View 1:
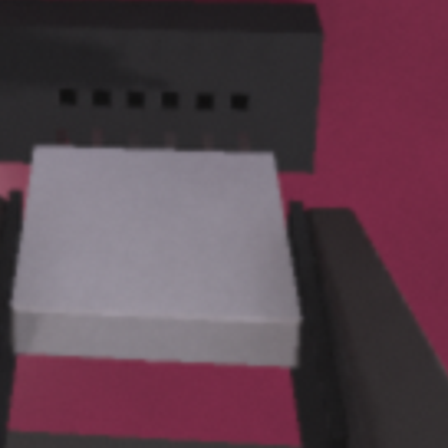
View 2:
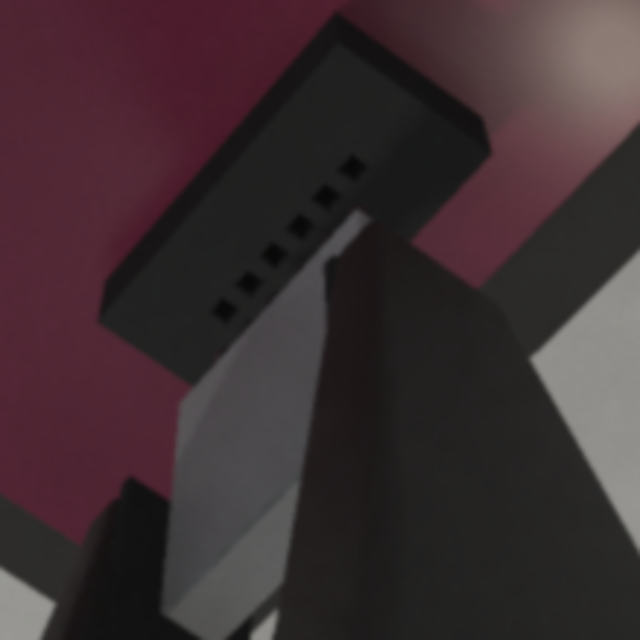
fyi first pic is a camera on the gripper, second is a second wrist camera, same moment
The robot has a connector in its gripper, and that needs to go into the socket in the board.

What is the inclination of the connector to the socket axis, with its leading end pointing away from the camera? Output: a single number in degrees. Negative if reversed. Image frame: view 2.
0.0

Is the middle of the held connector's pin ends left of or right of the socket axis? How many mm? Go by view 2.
0 mm
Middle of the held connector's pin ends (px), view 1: (151, 135)
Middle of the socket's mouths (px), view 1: (152, 100)
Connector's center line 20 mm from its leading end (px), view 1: (153, 253)
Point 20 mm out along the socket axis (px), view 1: (153, 206)
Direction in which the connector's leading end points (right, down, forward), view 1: [0.11, -0.37, 0.92]
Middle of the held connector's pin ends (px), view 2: (288, 282)
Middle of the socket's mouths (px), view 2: (288, 241)
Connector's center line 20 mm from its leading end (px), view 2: (290, 424)
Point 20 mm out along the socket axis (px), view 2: (289, 370)
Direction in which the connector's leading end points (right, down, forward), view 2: [0.11, -0.37, 0.92]
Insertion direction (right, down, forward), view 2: [0.11, -0.37, 0.92]
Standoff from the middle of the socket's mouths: 7 mm
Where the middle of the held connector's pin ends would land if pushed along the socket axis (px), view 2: (287, 240)
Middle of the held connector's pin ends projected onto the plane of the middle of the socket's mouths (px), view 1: (151, 101)
